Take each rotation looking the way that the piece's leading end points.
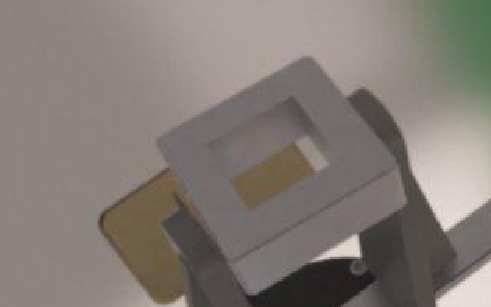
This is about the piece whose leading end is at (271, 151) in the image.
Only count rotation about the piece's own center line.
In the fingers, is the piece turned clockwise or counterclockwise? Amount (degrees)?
5.6 degrees counterclockwise
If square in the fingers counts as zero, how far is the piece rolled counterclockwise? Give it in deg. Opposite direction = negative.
5.6
